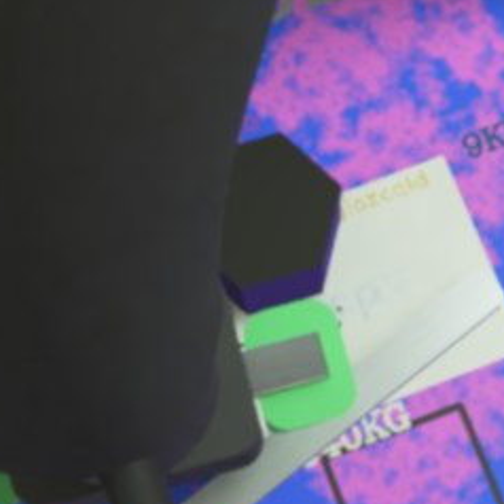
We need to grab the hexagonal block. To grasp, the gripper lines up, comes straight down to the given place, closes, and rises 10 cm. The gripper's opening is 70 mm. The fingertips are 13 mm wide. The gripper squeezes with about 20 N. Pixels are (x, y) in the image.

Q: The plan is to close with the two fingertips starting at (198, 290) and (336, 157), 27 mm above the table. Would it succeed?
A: Yes
